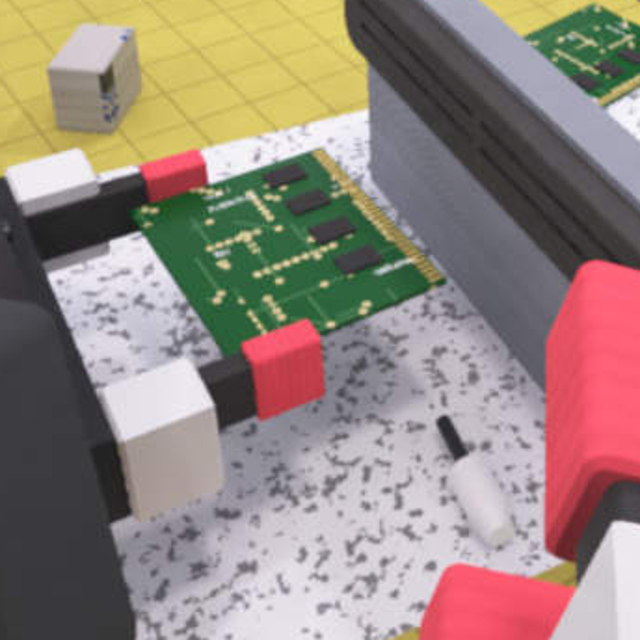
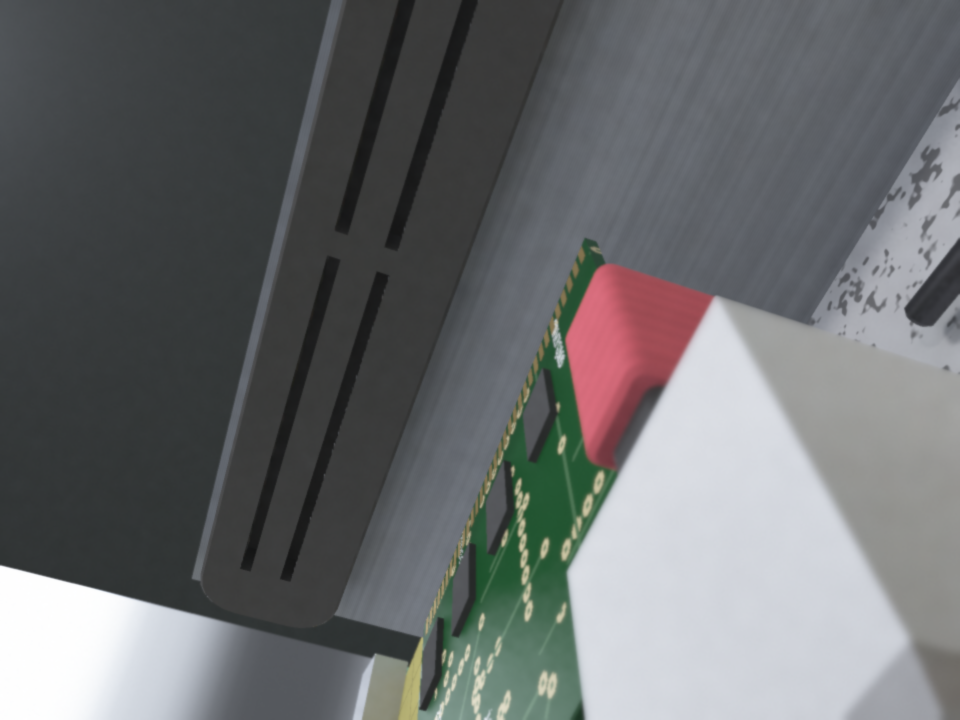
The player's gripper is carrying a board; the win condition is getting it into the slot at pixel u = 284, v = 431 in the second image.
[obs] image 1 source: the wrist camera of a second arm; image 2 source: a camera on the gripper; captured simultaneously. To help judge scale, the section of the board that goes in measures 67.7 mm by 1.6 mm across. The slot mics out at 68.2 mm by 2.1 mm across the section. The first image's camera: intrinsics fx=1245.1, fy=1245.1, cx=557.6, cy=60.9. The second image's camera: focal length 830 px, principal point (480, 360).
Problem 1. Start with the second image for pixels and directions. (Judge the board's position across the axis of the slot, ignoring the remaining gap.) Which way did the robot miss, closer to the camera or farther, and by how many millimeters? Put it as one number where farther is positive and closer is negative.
-18.5 mm
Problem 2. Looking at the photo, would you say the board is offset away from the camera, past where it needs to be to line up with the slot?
No
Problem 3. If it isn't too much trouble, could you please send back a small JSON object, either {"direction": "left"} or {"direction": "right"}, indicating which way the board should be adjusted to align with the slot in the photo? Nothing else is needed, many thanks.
{"direction": "left"}
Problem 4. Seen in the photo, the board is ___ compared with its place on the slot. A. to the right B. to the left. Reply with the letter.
A
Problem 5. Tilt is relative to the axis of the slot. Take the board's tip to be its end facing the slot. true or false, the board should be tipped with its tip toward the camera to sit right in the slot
true
